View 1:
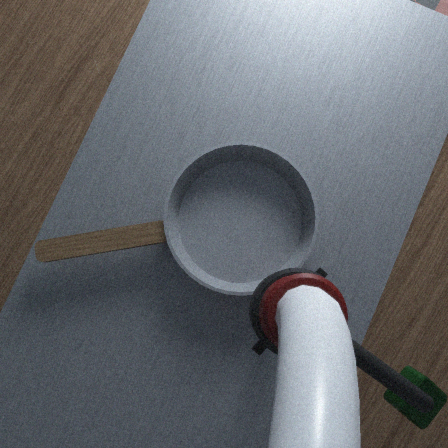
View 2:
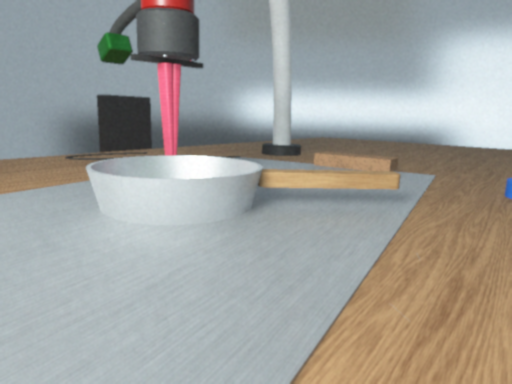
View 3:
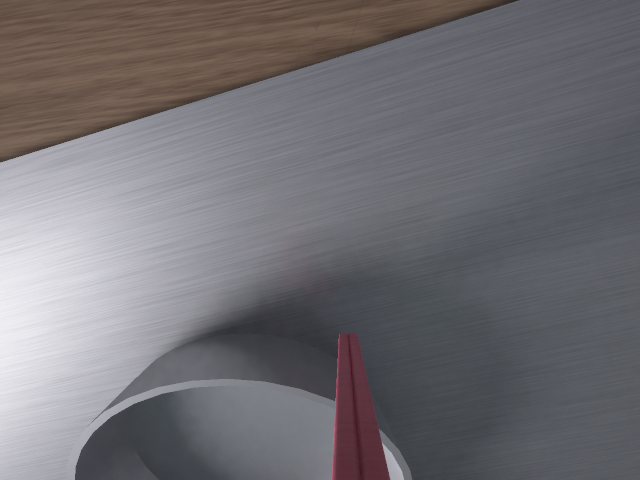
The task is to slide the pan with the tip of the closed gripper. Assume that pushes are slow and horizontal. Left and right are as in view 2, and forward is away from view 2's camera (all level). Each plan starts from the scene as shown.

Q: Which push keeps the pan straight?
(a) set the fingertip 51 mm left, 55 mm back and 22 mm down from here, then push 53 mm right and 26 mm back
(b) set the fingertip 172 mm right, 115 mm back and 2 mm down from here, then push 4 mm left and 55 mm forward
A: (a)

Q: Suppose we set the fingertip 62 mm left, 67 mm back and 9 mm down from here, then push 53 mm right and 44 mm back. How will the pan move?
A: It slides, and turns counterclockwise by about 20° (seen from above).

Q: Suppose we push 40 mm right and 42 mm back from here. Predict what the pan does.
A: It slides, and turns clockwise by about 15° (seen from above).

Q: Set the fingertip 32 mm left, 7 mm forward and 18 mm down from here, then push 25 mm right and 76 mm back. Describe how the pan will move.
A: It slides, and turns counterclockwise by about 15° (seen from above).

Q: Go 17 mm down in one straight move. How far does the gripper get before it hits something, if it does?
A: All the way

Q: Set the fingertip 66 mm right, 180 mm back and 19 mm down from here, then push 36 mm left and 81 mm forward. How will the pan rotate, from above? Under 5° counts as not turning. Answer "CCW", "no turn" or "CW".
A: CW

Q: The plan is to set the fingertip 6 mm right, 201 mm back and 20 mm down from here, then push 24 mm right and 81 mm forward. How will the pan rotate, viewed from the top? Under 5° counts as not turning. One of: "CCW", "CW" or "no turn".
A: no turn

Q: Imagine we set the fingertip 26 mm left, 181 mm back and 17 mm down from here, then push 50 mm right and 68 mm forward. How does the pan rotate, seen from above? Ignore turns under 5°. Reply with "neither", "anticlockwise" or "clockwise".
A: neither

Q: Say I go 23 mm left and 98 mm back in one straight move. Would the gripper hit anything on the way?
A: Yes.

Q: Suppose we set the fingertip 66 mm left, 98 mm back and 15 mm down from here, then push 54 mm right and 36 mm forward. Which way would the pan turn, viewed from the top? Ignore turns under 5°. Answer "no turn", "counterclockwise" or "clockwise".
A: clockwise

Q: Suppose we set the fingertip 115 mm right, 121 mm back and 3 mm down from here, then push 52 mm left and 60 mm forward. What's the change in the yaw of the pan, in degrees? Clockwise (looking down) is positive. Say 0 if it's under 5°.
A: -31

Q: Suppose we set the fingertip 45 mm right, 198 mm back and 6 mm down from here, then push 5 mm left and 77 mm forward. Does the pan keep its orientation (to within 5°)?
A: Yes

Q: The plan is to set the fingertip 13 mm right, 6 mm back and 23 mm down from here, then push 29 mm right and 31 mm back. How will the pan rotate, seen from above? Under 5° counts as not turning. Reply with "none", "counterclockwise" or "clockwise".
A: clockwise

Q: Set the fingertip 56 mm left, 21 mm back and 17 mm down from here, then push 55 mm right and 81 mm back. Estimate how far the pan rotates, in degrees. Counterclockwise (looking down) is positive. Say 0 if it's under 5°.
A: 22
